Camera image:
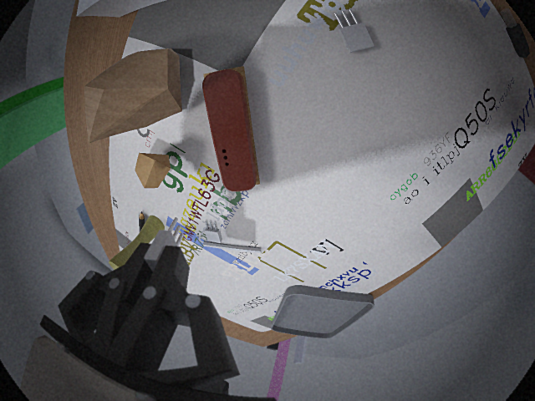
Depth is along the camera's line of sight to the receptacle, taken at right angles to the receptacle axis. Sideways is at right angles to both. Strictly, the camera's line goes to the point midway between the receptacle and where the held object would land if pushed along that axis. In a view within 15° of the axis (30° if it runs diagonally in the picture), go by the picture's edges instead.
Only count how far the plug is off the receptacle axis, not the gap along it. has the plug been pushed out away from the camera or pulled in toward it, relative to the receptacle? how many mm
pushed out away from the camera, 16 mm
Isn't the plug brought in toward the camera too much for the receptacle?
No
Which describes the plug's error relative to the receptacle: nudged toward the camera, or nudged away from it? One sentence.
It's nudged away from the camera.
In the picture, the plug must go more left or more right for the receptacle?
More right
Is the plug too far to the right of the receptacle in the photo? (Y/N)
N
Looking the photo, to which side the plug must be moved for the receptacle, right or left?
Right
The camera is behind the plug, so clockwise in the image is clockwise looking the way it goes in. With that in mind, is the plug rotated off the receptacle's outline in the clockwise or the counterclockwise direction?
It's rotated off in the clockwise direction.
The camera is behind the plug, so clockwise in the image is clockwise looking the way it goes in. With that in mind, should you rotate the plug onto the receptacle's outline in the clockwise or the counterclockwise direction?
Rotate it in the counterclockwise direction.
